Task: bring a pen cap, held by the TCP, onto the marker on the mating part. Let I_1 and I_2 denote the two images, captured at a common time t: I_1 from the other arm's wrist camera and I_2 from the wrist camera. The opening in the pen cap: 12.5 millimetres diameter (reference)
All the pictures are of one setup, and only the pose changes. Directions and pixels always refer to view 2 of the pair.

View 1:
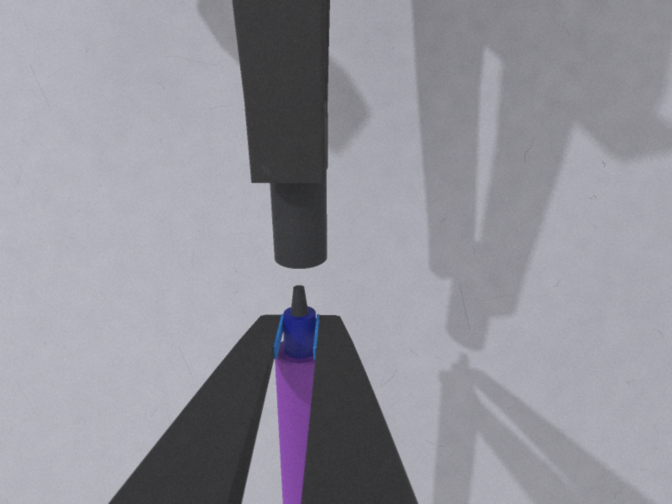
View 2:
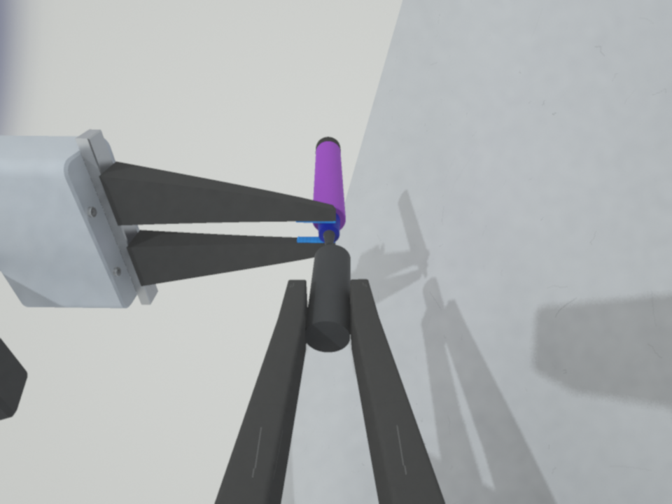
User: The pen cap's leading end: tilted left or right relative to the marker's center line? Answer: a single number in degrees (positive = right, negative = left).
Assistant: 3.2
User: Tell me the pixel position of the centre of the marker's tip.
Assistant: x=329, y=245
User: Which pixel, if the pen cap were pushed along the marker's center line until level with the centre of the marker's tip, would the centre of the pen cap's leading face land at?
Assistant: x=332, y=246

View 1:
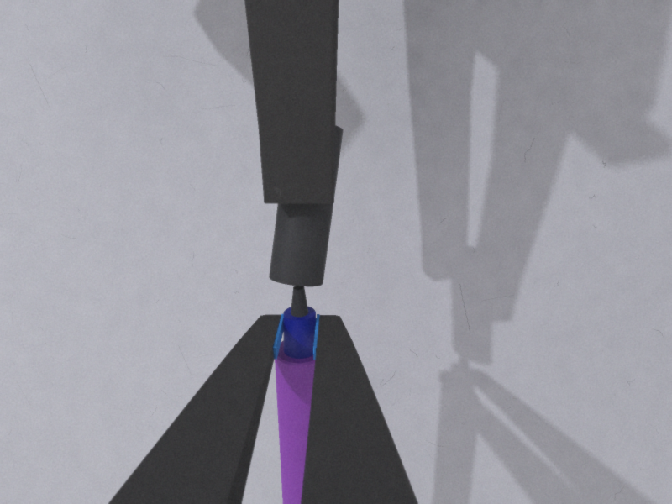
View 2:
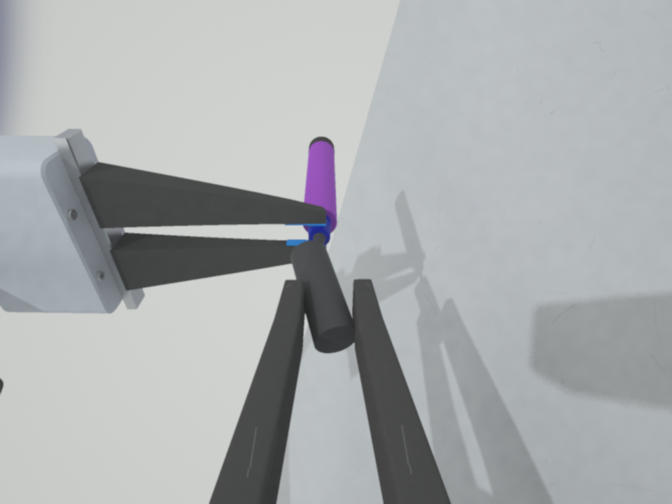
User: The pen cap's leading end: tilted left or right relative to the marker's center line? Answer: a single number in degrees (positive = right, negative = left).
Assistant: -14.7
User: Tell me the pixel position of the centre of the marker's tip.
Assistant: x=318, y=249
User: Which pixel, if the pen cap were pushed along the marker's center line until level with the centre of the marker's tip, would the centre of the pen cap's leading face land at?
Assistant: x=309, y=248

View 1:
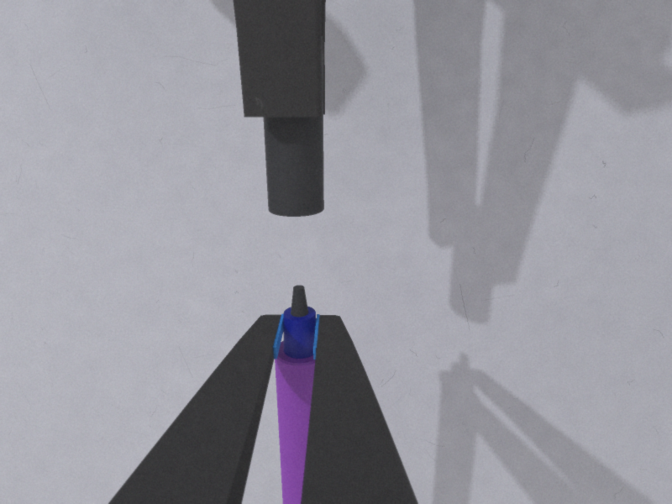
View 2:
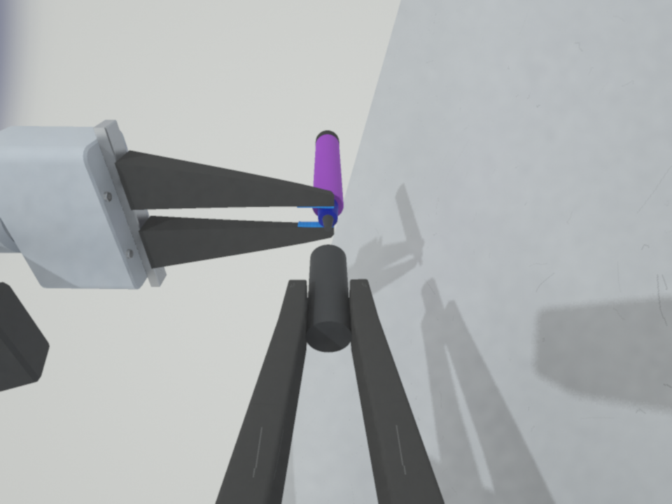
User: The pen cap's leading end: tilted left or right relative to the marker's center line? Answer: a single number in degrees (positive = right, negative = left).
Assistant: 0.0
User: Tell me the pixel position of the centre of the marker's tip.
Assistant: x=328, y=228
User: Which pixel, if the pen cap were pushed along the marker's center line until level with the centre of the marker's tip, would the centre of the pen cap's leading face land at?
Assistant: x=328, y=228

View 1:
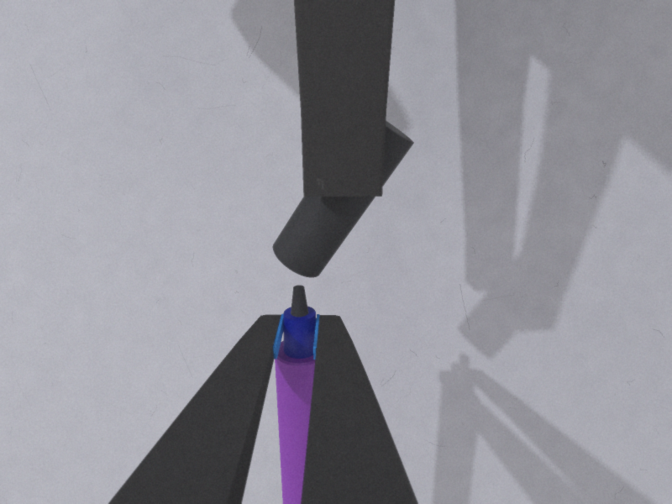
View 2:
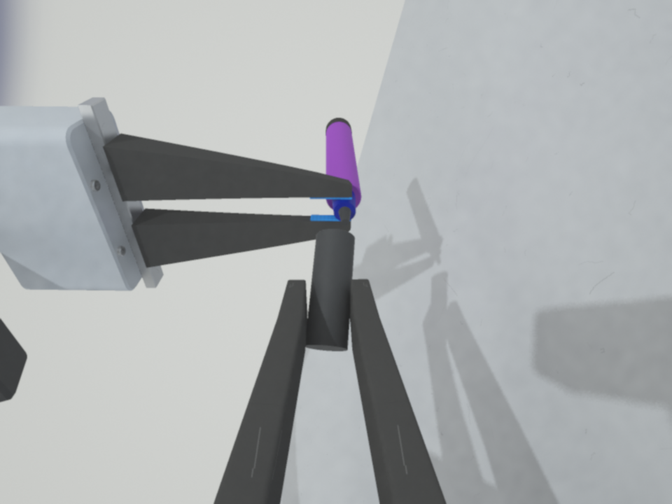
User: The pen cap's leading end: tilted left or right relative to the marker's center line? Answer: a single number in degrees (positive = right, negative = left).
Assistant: 7.1
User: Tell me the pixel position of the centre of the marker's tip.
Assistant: x=345, y=222
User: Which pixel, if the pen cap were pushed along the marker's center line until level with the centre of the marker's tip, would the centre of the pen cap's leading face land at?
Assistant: x=335, y=222

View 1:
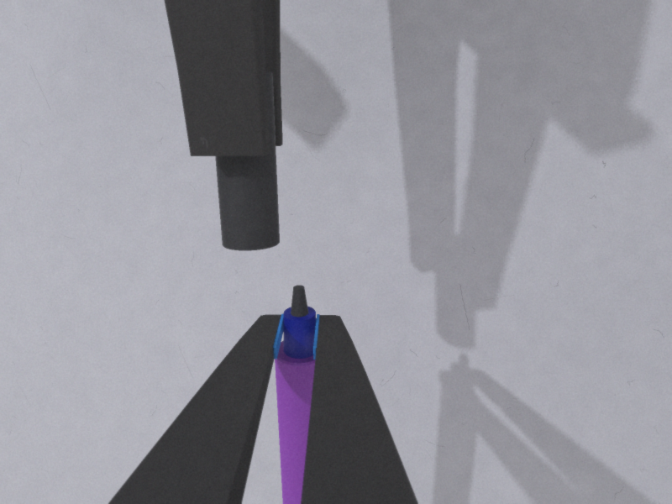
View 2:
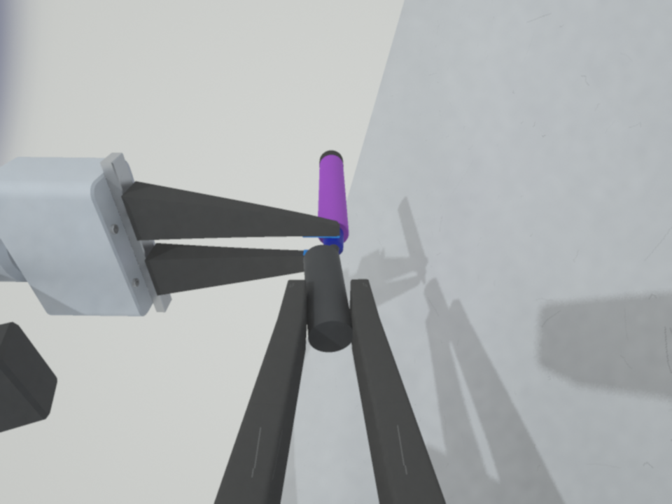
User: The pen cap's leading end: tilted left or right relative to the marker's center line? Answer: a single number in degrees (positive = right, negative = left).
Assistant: -4.7
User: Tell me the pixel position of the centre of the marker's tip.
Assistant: x=333, y=259
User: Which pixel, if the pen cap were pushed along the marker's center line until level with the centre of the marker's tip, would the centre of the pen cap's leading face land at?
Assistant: x=322, y=238

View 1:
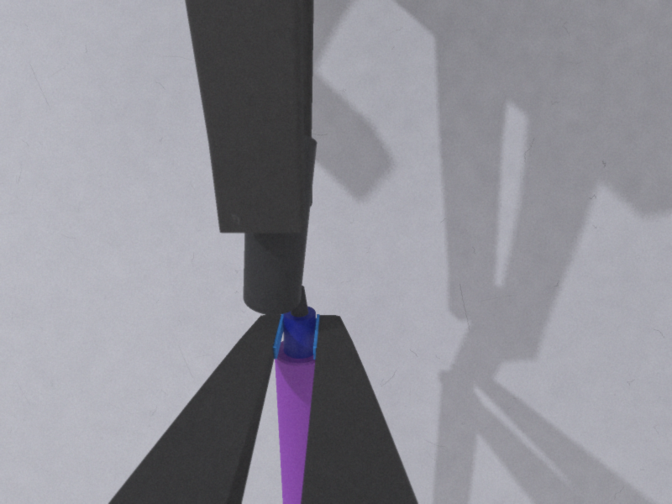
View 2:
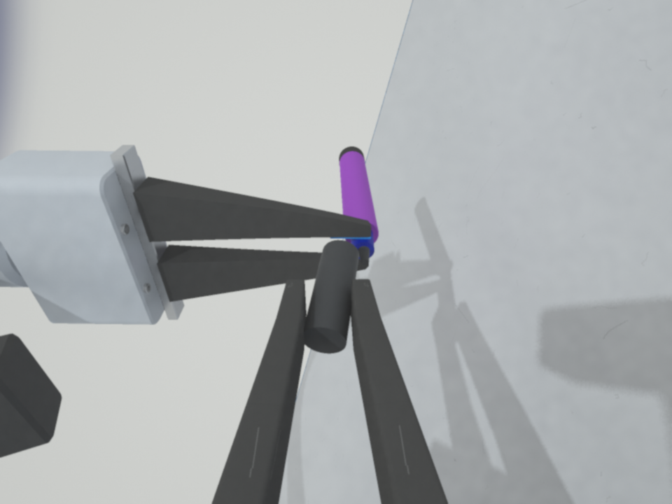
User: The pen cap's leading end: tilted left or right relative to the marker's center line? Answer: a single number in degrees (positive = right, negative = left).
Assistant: 9.9
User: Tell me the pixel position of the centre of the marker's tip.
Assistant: x=365, y=262
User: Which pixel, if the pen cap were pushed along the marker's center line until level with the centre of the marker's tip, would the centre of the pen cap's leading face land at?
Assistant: x=340, y=250
